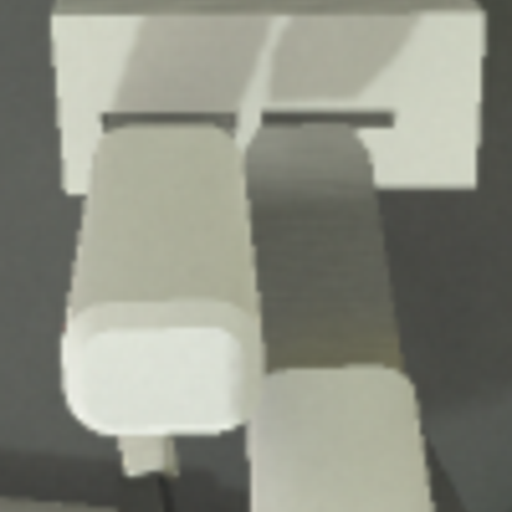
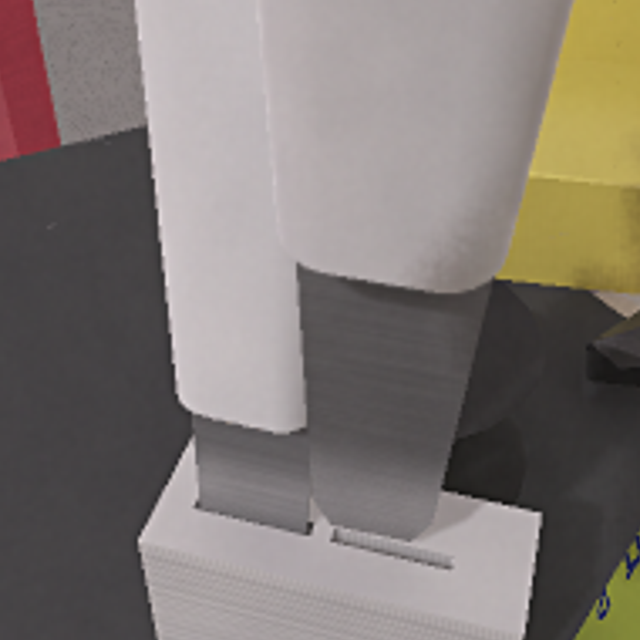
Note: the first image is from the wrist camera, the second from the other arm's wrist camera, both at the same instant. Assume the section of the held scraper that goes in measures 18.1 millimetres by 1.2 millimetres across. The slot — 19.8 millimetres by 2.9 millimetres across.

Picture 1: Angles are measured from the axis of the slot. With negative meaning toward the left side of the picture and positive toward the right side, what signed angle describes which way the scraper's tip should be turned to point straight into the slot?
-5°

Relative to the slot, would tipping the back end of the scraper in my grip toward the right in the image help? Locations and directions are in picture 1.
Yes

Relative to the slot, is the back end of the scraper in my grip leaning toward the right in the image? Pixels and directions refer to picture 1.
No

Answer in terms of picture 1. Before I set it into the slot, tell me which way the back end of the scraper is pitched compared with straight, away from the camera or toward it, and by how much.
Away from the camera by 15°

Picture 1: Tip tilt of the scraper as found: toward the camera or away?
As found, the tip is tilted 15° toward the camera.

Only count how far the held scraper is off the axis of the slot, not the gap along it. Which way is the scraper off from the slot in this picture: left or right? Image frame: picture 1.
left

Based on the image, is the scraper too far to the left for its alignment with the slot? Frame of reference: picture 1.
Yes

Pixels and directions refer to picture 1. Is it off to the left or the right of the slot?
left
